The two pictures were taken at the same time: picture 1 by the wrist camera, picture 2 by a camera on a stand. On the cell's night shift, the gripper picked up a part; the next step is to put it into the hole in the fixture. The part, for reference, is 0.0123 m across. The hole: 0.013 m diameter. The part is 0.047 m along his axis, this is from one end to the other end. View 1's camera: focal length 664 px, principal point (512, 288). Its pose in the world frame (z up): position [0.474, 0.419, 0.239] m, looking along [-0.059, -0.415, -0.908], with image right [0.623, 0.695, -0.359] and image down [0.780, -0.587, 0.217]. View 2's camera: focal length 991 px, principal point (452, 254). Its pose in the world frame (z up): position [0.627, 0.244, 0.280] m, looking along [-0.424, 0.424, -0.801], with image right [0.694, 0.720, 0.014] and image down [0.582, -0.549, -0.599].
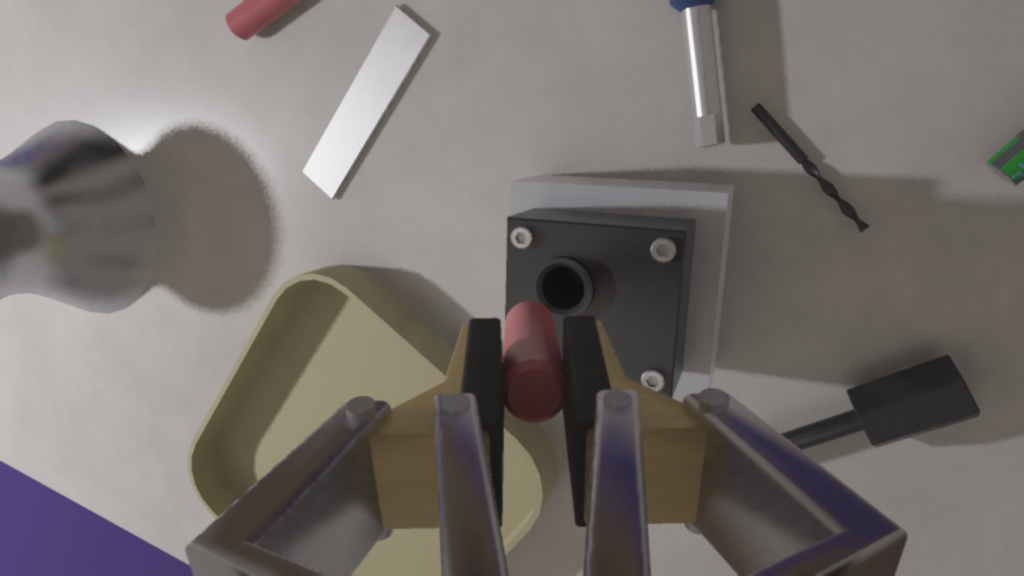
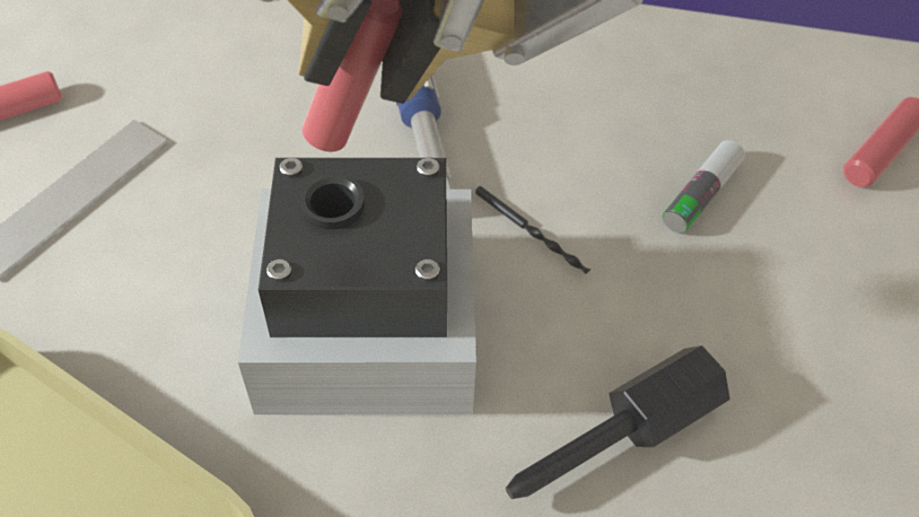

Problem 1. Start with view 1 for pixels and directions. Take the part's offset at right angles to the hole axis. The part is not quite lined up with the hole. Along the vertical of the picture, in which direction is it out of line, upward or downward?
Downward
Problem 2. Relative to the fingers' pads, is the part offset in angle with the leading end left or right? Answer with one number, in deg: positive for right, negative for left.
0.0
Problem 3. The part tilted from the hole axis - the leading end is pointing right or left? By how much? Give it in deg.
Left, 20.6 deg
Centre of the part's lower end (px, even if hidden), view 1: (529, 323)
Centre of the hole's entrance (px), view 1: (561, 289)
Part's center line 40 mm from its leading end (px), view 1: (533, 379)
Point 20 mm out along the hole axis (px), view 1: (539, 305)
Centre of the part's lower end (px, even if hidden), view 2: (323, 137)
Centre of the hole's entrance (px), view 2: (332, 197)
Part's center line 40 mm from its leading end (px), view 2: (369, 24)
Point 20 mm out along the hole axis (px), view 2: (326, 150)
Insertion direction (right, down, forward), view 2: [-0.01, 0.60, 0.80]
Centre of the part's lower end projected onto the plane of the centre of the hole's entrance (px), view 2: (332, 204)
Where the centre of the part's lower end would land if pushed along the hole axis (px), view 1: (561, 298)
